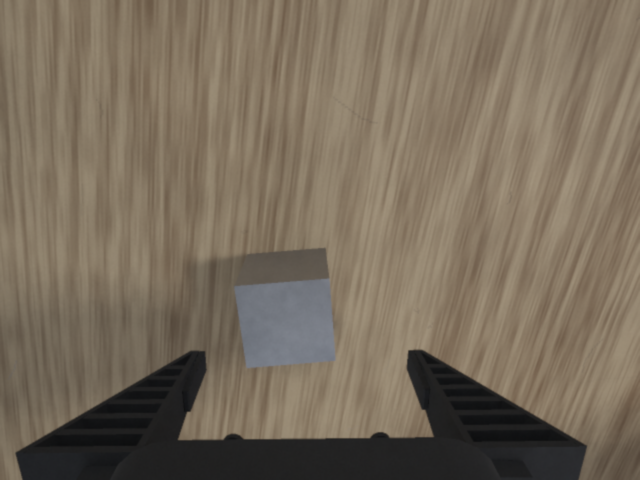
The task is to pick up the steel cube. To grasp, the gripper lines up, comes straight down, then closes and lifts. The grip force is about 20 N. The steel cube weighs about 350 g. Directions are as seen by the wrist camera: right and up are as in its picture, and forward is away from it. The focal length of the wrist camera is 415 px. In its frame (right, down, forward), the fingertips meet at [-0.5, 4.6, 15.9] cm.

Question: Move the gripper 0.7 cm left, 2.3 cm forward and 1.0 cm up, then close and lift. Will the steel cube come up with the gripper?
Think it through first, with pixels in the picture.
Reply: Open fingertips: [204, 323] and [379, 322]
Their height above the table: 1.4 cm
Way in: clear.
The fingers overlap it by 2.1 cm from their tips.
Width at the pads: 3.5 cm
Once gripped, the pads press on it about 5° from head-on.
Weight: about 350 g
Center of mass: [288, 303], 1.1 cm horizontally from the middle of where it's gripped
The pads can hold that.
Answer: Yes

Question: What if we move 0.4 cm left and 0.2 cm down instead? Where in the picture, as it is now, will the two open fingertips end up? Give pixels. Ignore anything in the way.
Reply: [195, 365] and [396, 363]

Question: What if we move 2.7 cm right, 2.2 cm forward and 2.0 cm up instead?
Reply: [283, 300] and [458, 300]

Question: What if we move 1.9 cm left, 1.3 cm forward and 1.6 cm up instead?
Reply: [169, 313] and [355, 312]

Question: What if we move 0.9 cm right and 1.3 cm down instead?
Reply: [229, 393] and [429, 392]

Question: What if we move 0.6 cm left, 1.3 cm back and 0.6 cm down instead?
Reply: [180, 387] and [399, 386]

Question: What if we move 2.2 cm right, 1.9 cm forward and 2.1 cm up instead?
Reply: [268, 298] and [447, 298]

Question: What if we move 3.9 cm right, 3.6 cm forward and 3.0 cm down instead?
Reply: [310, 403] and [473, 401]
